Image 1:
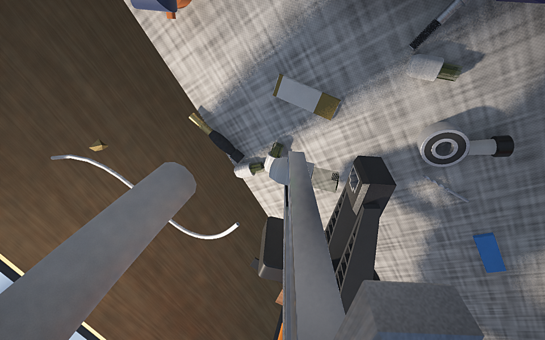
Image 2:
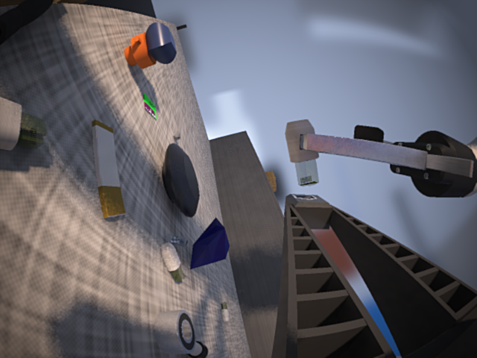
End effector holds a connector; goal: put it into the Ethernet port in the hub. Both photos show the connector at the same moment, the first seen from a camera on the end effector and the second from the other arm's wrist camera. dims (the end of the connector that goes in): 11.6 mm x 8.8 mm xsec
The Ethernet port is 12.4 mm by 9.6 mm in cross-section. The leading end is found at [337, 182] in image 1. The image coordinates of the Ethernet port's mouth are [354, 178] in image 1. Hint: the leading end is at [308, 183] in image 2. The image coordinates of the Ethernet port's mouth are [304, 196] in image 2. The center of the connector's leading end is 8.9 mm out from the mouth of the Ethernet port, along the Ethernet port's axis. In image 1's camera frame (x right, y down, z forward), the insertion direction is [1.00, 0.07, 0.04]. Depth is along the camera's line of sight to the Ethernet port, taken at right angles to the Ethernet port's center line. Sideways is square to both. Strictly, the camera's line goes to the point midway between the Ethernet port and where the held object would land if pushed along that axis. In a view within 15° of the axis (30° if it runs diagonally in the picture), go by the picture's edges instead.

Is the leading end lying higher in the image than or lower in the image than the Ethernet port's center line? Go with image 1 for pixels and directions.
lower

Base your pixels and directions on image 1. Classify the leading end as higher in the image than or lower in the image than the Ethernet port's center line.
lower

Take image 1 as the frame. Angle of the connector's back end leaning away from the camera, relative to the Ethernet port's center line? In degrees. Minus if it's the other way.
+12

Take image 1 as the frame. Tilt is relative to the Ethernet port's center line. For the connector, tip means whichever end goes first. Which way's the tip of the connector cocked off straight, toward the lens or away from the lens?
Toward

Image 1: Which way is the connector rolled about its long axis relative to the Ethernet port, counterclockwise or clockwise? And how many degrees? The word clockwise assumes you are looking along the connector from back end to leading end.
counterclockwise, 6°
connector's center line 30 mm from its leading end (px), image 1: [286, 171]
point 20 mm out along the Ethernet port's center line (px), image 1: [319, 176]
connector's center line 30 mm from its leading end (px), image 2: [300, 135]
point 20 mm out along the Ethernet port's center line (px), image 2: [307, 165]
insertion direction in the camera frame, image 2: [-0.04, 0.98, 0.20]
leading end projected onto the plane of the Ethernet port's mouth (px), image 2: [307, 197]
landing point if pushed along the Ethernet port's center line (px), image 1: [352, 183]
